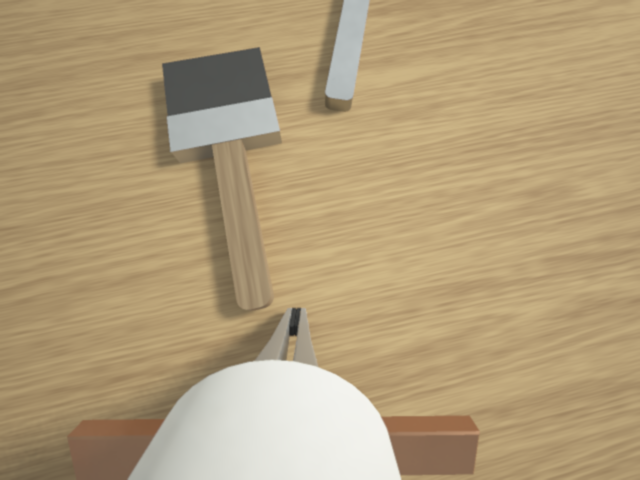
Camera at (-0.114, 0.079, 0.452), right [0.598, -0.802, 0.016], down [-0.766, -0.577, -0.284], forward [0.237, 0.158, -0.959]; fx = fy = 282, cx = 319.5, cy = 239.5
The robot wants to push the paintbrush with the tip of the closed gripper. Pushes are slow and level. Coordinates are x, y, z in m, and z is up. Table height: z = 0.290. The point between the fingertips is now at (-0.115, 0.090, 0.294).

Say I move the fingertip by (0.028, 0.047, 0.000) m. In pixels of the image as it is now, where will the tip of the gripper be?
(263, 223)

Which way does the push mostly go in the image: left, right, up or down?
up

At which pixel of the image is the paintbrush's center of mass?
(227, 138)

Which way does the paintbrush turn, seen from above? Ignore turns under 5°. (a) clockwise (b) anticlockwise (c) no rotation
c

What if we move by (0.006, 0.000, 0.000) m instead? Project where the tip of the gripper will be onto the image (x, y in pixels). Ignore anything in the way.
(303, 303)
